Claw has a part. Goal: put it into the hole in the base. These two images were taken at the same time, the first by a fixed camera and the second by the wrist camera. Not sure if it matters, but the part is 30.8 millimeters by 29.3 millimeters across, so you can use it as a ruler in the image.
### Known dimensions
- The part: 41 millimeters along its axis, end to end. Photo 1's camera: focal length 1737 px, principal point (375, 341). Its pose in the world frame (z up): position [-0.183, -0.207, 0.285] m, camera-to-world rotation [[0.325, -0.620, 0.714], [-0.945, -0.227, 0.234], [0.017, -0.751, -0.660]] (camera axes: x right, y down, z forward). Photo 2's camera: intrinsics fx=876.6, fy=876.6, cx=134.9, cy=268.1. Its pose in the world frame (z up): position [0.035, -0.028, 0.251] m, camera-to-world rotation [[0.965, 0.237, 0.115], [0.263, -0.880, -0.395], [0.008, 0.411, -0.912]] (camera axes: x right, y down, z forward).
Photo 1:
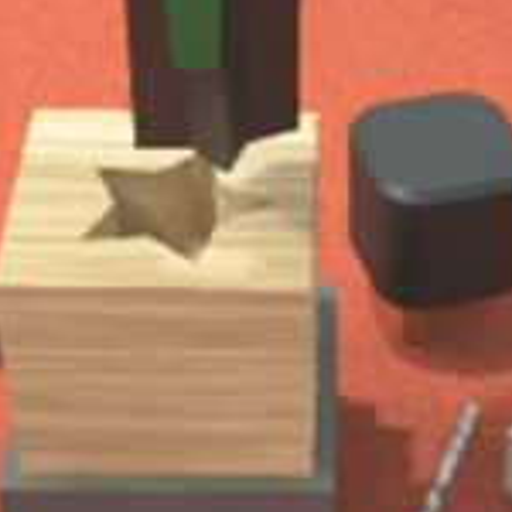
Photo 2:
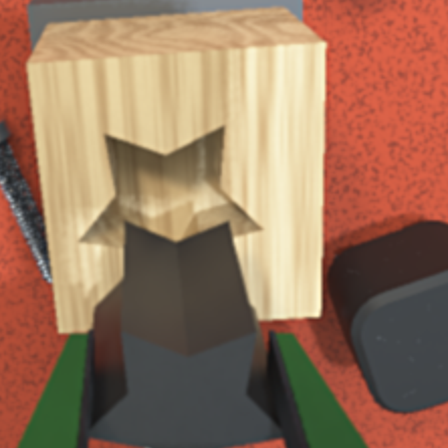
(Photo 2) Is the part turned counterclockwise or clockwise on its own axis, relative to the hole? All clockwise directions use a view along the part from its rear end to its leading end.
Clockwise

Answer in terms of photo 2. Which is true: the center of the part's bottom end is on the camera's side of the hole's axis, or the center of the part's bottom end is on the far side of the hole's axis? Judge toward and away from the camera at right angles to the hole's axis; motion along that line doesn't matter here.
Far side

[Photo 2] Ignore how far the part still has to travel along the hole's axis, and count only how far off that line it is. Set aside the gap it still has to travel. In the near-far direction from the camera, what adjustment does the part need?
Move it nearer the camera.

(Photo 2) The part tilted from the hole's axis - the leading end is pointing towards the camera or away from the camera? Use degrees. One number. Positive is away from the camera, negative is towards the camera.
-1
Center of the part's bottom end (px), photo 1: (213, 125)
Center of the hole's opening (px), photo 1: (172, 203)
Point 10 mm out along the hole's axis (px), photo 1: (168, 160)
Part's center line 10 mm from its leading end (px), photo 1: (211, 79)
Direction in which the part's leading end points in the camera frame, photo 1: [-0.04, 0.74, 0.67]
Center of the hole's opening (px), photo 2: (168, 207)
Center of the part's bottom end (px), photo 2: (175, 284)
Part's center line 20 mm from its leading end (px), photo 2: (179, 337)
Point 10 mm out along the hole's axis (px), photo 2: (171, 225)
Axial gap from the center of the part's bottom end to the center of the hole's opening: 18 mm
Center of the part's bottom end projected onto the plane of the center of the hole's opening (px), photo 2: (170, 246)
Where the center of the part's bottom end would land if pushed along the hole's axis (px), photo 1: (217, 204)
